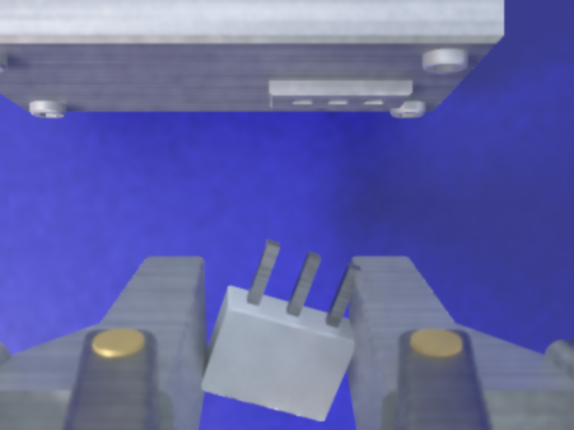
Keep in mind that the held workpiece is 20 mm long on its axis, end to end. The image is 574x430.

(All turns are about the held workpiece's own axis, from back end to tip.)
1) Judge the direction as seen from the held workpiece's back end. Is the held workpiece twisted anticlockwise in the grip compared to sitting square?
no

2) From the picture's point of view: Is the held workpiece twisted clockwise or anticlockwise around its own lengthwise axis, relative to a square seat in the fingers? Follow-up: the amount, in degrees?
anticlockwise, 2°
